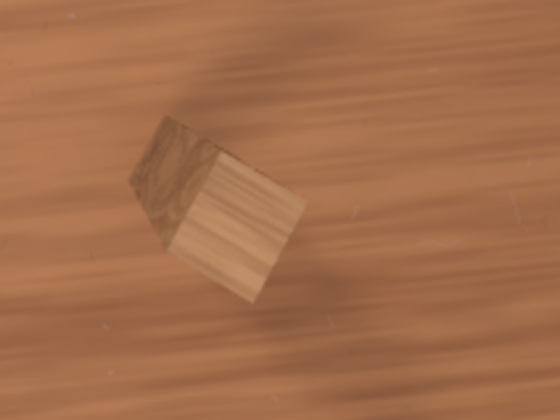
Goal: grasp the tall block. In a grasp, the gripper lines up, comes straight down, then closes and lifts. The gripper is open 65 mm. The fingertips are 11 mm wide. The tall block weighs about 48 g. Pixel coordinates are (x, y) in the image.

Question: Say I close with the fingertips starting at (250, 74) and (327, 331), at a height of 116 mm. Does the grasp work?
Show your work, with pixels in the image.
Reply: Way in: clear.
The fingers overlap it by 5 mm from their tips.
They only catch its edge, so the first finger pushes it aside.
Answer: No.
